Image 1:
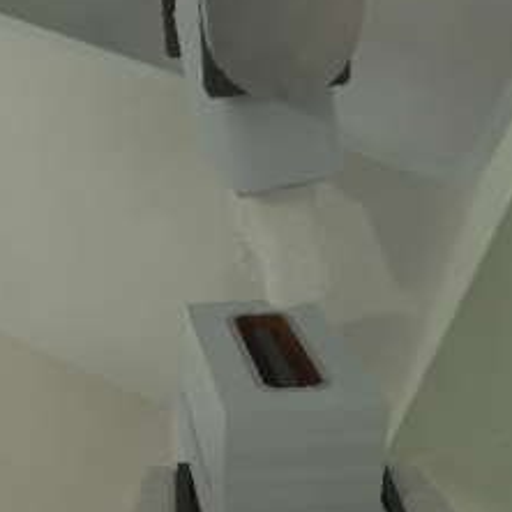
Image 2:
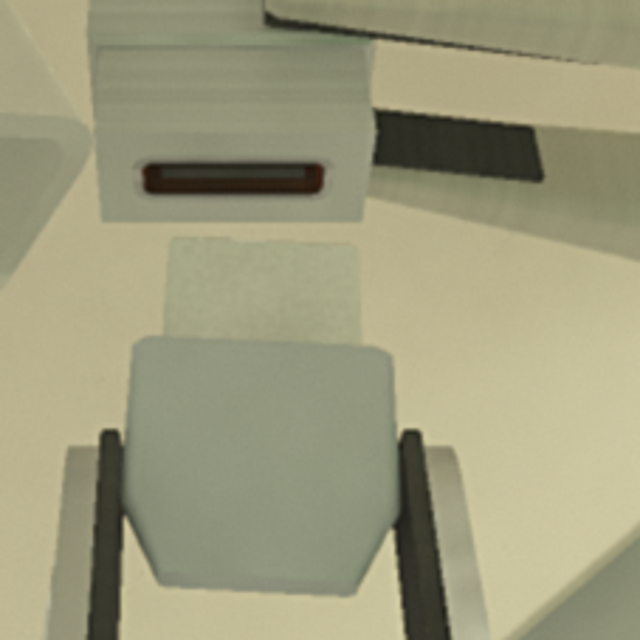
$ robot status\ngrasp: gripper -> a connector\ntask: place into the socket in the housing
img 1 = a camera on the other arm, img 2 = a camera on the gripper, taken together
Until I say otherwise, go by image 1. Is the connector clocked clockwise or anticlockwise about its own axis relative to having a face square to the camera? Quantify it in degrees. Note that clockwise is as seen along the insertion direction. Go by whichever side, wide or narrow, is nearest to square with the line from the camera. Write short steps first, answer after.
Across its tip, its midline runs from [253, 282] to [308, 269]
Square to the camera, that would run from [253, 280] to [309, 271]
So it's rolled about 10° anticlockwise
Final answer: 10° anticlockwise
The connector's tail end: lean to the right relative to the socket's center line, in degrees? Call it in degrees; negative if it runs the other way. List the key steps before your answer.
Tip at [281, 275]
10 mm back along its center line: [265, 173]
If it were straight, that would be at [286, 171]
The difference has a component of 20.7 px to the left
At about 10.95 px/mm, that's 20.7 / 10.95 = 1.9 mm
Its tail end leans asin(1.9 / 10) = 11° that way, so its tip points to the right
Final answer: -11
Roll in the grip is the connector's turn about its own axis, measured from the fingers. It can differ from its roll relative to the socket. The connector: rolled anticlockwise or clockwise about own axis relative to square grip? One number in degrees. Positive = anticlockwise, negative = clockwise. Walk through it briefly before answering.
Across its tip, its midline runs from [253, 282] to [308, 269]
Square in the fingers, that would run from [253, 282] to [308, 269]
So it's rolled about 0°
Final answer: 0
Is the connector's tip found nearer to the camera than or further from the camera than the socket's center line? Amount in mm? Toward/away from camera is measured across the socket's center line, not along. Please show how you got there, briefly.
Image 1: tip at [281, 275], socket at [274, 348]
Image 2: tip at [262, 250], socket at [233, 178]
Let g be the gap along the axis, d the offset away from image 1's camera, and s the offset to the right in image 1
s ≈ 0.3 mm
In image 1 it looks 7.0 mm out along the axis: 0.92 g + 0.39 d = 7.0
In image 2 it looks 2.8 mm across the axis (right is positive): -0.96 d + 0.27 s = 2.8
Solving: g = 8.8 mm, d = -2.8 mm
Final answer: 2.8 mm nearer
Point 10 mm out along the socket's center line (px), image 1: [279, 254]
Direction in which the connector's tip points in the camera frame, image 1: [0.20, 0.89, 0.41]
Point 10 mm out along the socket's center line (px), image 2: [235, 259]
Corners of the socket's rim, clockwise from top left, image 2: [140, 161], [326, 161], [322, 195], [142, 195]
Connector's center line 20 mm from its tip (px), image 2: [259, 458]
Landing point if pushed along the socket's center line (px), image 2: [259, 181]
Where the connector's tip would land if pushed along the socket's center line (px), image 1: [277, 359]
